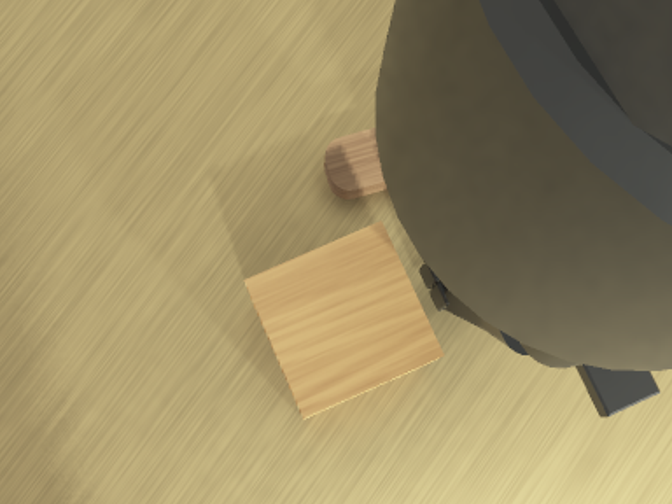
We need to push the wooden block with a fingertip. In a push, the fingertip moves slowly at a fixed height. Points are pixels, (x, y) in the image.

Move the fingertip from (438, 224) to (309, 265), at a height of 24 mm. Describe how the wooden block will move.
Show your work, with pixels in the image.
In the image, it goes mostly left.
The center of mass is at (340, 326).
The push's line passes above the center of mass.
Pushing left, above the center of mass, turns it counterclockwise.
Answer: It slides, and turns counterclockwise by about 40° (seen from above).
